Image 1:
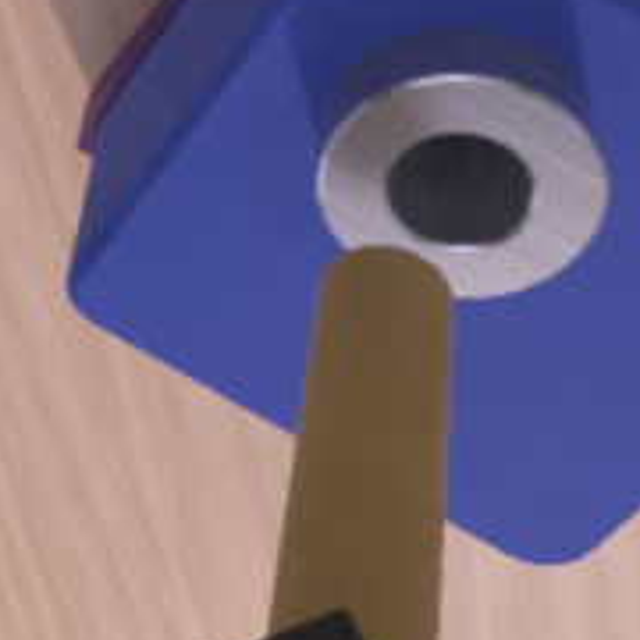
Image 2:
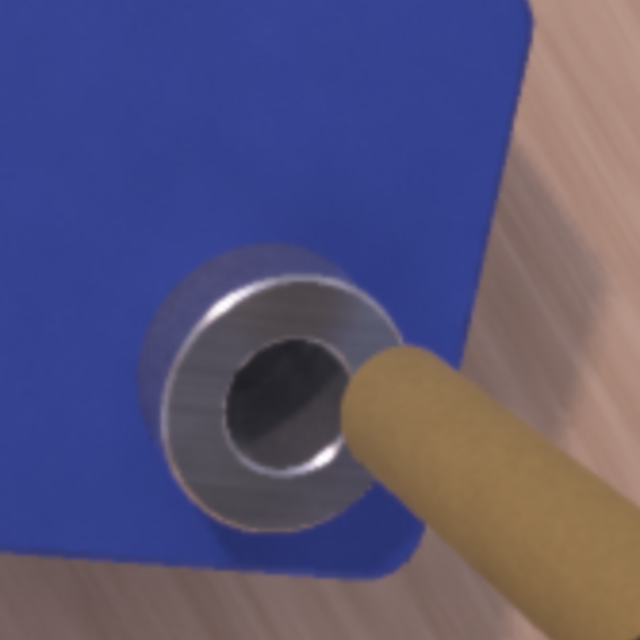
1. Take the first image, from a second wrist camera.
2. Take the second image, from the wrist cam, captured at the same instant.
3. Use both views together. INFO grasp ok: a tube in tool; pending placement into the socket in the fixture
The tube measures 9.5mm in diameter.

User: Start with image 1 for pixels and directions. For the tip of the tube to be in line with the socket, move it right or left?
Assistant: right
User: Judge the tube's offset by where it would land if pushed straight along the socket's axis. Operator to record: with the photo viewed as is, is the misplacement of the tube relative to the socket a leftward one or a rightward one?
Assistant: Leftward
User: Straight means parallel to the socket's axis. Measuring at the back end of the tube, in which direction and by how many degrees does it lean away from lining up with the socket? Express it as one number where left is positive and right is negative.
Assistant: +5°
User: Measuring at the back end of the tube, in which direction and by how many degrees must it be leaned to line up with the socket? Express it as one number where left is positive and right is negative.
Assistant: -5°
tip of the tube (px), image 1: (385, 297)
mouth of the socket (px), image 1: (458, 193)
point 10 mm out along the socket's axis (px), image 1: (467, 265)
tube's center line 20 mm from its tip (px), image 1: (367, 475)
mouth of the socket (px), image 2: (290, 406)
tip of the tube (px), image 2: (398, 409)
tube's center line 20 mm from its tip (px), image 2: (537, 525)
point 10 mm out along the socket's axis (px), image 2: (333, 461)
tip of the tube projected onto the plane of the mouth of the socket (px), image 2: (345, 350)
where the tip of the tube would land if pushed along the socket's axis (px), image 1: (381, 213)
